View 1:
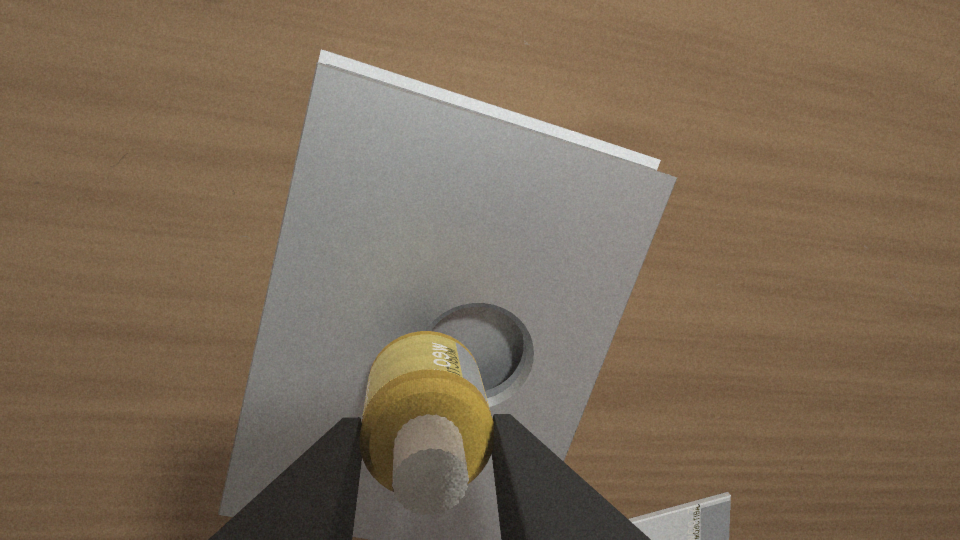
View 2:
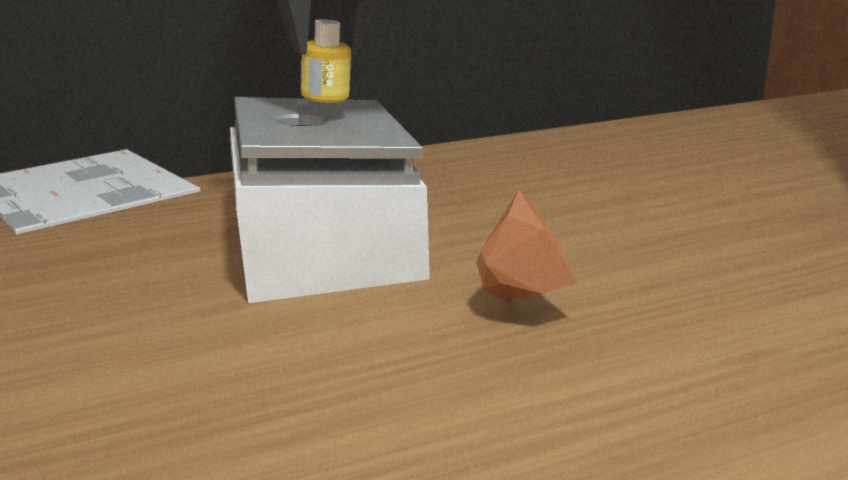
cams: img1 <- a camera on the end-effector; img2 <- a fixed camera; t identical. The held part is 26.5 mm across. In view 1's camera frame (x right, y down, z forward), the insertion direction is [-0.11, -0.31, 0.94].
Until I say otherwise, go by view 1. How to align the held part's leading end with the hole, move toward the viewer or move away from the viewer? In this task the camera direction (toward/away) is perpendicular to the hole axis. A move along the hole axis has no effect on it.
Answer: away

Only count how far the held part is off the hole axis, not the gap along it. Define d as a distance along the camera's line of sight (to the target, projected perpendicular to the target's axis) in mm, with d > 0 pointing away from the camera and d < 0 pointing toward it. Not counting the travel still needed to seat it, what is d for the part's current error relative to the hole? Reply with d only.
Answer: -2.1

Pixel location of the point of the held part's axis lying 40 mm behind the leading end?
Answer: (430, 477)

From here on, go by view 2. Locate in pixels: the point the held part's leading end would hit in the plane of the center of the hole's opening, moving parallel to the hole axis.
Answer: (324, 119)

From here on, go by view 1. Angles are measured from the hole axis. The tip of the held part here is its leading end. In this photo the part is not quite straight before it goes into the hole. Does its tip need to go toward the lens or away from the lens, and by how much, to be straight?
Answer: Toward the lens, 3°

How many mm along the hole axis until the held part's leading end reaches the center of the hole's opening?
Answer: 12.2 mm

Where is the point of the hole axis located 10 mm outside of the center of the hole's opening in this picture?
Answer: (479, 375)

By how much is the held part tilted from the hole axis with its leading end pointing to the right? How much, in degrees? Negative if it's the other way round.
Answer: -1

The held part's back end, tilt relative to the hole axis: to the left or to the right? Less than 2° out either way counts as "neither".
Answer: neither

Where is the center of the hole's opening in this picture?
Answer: (476, 357)

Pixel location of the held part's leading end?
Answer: (424, 379)

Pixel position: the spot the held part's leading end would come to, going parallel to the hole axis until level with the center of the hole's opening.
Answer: (424, 357)

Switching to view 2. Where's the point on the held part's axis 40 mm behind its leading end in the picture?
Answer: (327, 24)

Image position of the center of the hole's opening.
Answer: (301, 119)

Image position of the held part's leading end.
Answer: (324, 97)

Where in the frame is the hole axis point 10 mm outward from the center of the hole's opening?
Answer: (301, 102)

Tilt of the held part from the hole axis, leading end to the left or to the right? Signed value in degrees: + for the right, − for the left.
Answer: 0
